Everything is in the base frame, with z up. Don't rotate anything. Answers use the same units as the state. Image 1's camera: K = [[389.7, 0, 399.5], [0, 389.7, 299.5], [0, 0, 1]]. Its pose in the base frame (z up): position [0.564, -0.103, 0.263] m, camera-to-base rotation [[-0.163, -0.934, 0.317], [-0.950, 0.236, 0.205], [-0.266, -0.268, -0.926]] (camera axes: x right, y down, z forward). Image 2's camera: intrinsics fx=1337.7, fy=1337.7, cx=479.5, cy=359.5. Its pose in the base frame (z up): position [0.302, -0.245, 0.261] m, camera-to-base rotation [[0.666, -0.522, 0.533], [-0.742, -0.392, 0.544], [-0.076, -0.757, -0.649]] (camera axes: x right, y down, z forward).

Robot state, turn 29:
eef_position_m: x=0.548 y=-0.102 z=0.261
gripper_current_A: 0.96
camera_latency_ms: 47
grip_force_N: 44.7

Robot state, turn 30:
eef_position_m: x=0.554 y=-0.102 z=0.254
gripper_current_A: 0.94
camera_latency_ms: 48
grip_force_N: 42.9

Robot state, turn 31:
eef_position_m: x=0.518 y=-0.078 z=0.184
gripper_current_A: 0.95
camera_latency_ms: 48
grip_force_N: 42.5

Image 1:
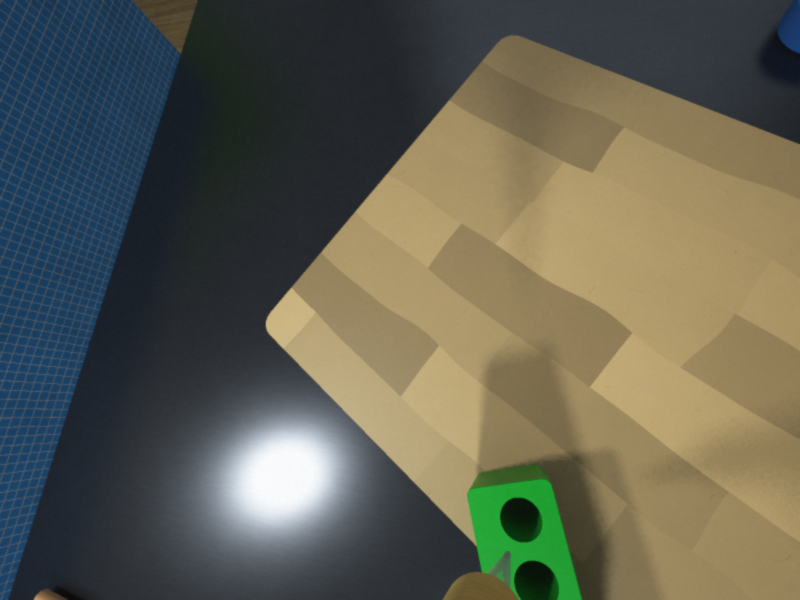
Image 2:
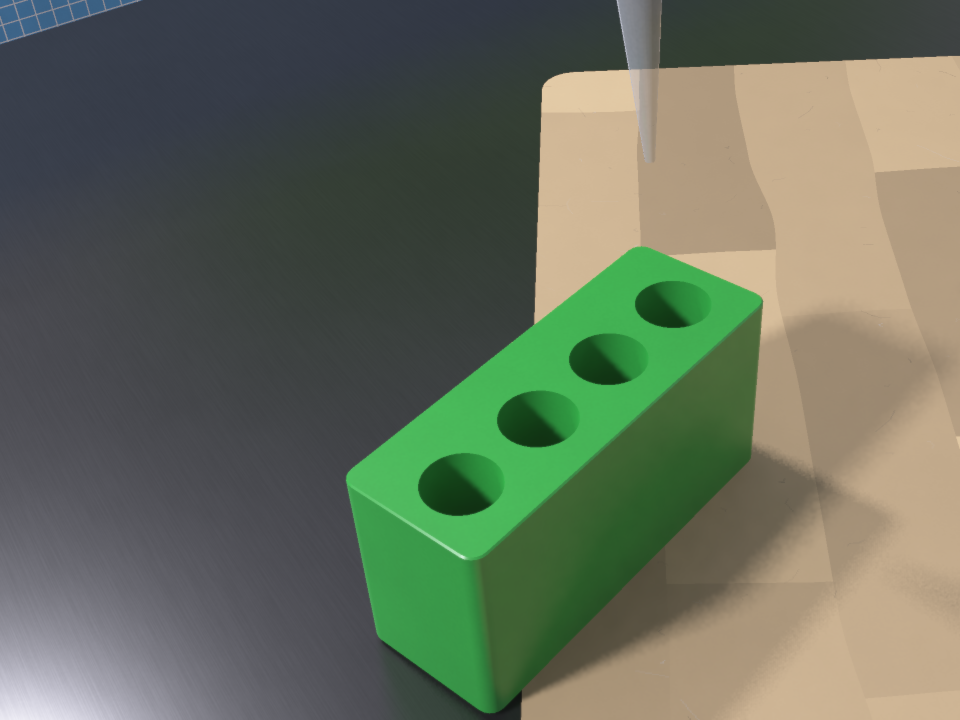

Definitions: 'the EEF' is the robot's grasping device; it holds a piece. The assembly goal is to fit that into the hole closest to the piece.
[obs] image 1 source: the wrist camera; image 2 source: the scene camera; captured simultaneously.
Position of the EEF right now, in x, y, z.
x=0.518 y=-0.078 z=0.184
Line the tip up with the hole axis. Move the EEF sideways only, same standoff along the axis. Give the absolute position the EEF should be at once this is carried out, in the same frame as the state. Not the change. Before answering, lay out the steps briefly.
Now at x=0.518 y=-0.078 z=0.184
Move by x=0.002 y=-0.006 z=0.000
x: 0.518 + 0.002 = 0.520
y: -0.078 - 0.006 = -0.084
z: 0.184 + 0.000 = 0.184
So: x=0.520 y=-0.084 z=0.184
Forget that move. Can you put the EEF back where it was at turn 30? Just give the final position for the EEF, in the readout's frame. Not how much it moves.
x=0.554 y=-0.102 z=0.254
